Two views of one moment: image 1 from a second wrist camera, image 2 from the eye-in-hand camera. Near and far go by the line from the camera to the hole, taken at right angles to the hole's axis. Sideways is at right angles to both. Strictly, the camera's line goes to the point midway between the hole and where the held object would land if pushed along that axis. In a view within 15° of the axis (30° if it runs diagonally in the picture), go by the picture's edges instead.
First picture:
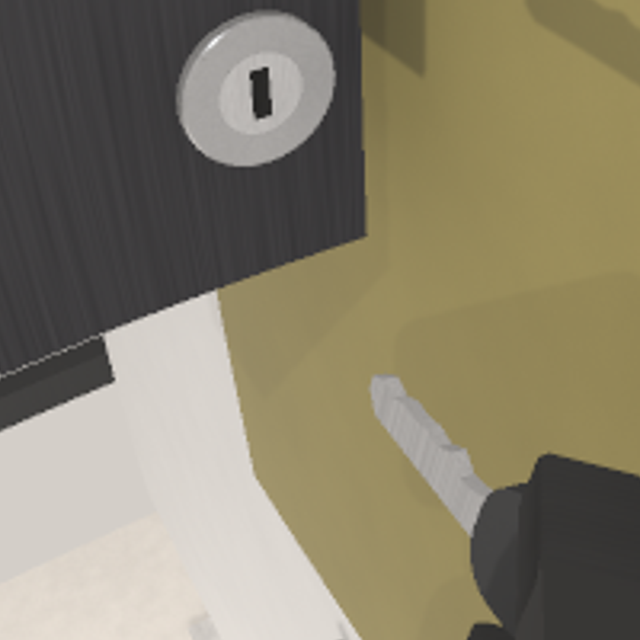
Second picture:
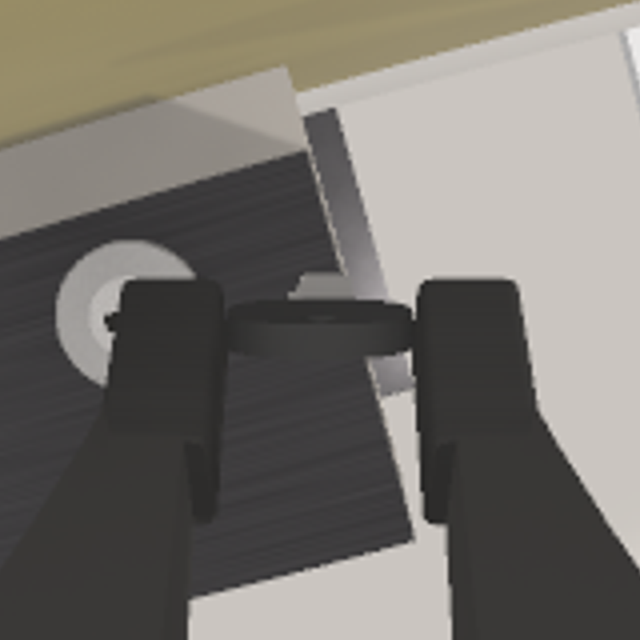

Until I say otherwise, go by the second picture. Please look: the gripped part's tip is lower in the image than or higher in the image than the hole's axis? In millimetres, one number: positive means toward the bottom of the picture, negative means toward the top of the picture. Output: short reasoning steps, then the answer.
Tip at (319, 282), hole at (129, 317)
Gap along the axis ≈ 36.7 mm
Pushed straight in, it lands at (319, 258)
Its miss has a component of 59.4 px toward the top of the picture
Scale that way ≈ 5.8 px/mm
Offset = 59.4 / 5.8 = 10.2 mm
Answer: -10.2
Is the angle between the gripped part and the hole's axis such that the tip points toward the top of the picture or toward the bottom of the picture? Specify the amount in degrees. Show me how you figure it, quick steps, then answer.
Tip at (319, 282)
50 mm back along its center line: (319, 339)
If it were straight, that would be at (319, 339)
The difference has a component of 0.0 px toward the bottom of the picture
At about 9.75 px/mm, that's 0.0 / 9.75 = 0.0 mm
Its tail end leans asin(0.0 / 50) = 0° that way
Answer: 0°
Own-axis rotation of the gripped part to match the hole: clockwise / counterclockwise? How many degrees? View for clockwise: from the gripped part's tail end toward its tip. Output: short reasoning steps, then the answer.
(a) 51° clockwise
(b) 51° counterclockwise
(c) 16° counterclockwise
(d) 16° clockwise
Across its tip, its midline runs from (311, 282) to (328, 282)
Matched to the hole, that would run from (311, 285) to (328, 280)
So it's rolled about 16° clockwise
Answer: c
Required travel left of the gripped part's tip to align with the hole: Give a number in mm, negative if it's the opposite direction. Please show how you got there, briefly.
Tip at (319, 282), hole at (129, 317)
Gap along the axis ≈ 36.7 mm
Pushed straight in, it lands at (319, 258)
Its miss has a component of 191.3 px right
Scale that way ≈ 5.82 px/mm
Offset = 191.3 / 5.82 = 32.9 mm
Answer: 32.9
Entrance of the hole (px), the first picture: (261, 93)
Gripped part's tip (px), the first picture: (378, 380)
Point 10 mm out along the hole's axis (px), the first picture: (285, 117)
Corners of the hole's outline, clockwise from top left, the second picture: (102, 315), (151, 301), (156, 319), (107, 333)
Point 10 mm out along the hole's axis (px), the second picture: (120, 325)
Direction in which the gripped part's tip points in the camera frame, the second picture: [0.00, -0.11, 0.99]
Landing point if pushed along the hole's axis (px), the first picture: (283, 263)
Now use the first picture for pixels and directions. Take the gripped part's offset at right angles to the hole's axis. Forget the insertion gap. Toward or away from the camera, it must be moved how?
Toward the camera
